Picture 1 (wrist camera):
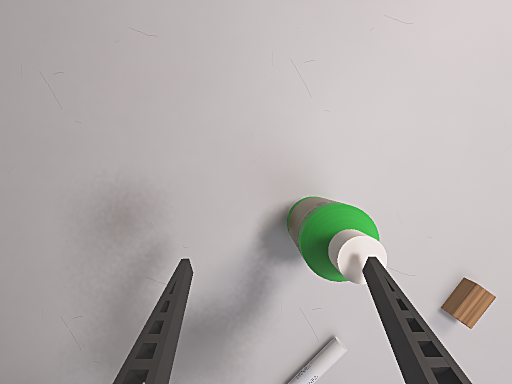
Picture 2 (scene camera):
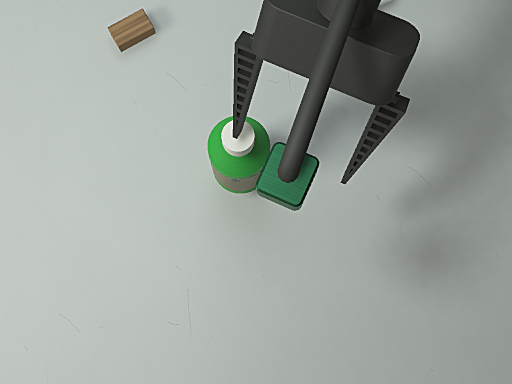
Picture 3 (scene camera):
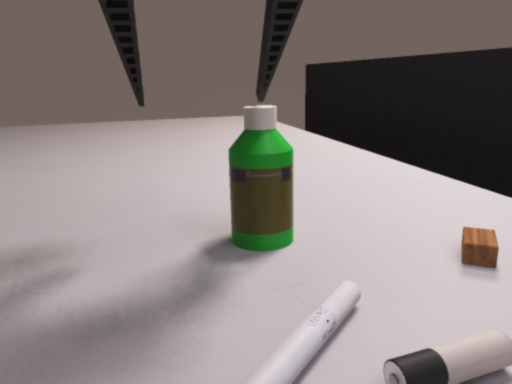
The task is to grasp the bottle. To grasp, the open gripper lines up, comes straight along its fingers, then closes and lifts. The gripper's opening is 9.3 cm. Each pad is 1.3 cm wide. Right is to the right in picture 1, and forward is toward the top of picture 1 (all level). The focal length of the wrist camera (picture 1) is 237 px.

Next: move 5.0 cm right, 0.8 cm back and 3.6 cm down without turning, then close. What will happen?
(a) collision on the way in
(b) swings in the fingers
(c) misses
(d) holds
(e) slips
d

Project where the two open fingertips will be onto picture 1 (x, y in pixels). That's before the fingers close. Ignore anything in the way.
(279, 258) and (415, 257)

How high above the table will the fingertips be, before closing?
9.2 cm
